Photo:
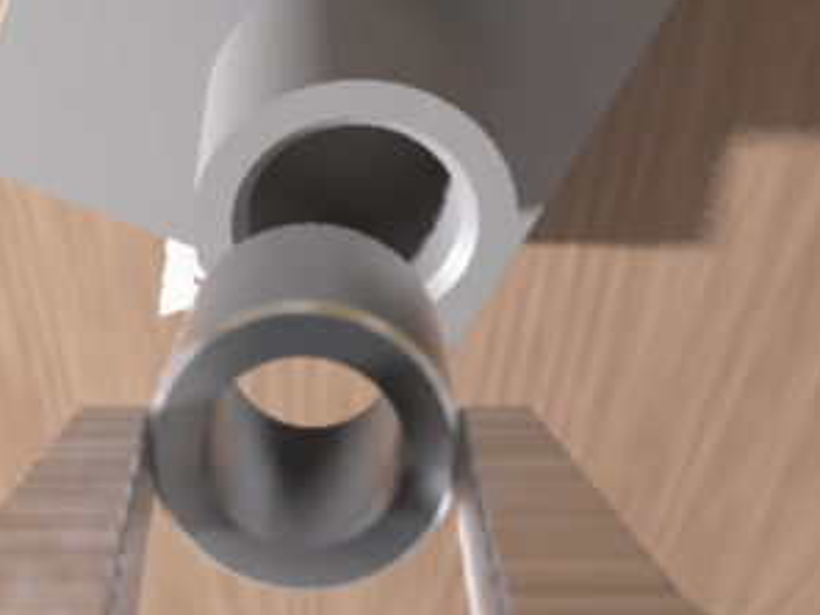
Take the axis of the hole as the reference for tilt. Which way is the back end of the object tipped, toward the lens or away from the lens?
Toward the lens
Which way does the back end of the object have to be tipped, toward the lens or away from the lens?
Away from the lens
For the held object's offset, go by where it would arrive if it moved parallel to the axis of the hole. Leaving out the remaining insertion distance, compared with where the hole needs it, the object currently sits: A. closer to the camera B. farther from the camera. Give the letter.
A
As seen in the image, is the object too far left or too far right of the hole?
Too far left
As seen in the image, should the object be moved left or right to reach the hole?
Right
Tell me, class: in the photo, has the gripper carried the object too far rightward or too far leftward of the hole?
It has carried it too far leftward.
